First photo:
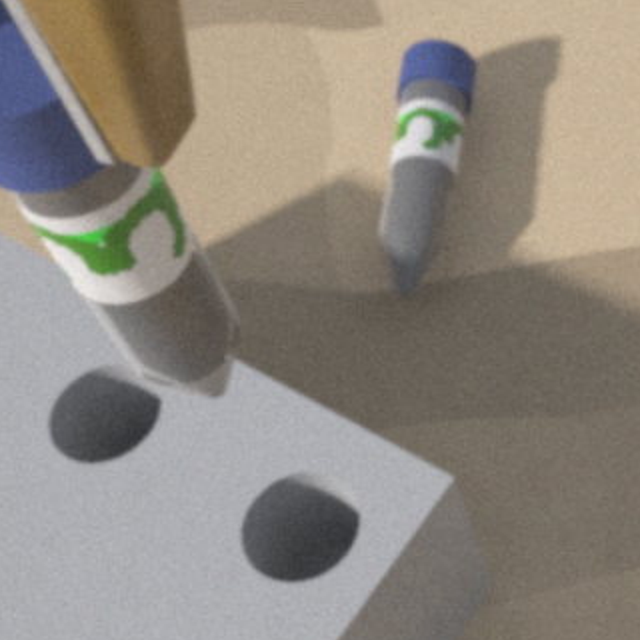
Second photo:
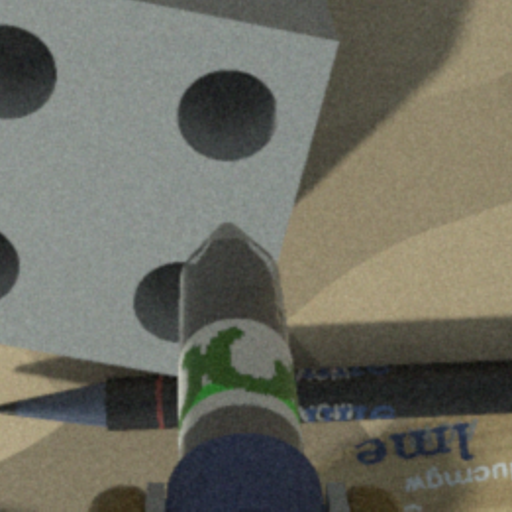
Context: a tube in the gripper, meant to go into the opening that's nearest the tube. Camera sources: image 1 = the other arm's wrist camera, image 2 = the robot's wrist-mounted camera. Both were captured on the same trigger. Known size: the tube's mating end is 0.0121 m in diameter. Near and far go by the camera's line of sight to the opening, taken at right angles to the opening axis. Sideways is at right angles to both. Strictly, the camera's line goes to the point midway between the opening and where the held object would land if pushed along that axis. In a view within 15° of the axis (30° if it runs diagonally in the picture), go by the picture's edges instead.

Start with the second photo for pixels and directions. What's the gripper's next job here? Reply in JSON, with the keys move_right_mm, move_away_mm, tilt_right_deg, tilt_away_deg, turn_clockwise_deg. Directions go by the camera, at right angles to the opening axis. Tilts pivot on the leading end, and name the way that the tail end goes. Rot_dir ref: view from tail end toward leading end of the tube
{"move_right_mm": 1.1, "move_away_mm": 0.9, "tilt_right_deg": 0, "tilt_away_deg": 0, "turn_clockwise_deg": 0}

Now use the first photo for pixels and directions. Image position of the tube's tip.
(214, 387)

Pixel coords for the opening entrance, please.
(300, 526)

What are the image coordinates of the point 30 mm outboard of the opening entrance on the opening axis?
(233, 417)

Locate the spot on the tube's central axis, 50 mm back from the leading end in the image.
(29, 86)

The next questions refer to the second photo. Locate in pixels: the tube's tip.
(227, 232)

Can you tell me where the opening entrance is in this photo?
(227, 116)

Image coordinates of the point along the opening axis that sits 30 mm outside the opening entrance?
(235, 217)

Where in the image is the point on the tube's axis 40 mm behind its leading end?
(241, 457)

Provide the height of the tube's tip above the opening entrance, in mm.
34.9 mm

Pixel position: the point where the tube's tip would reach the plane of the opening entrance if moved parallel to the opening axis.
(220, 111)

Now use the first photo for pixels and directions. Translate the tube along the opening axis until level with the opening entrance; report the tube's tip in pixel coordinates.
(295, 518)
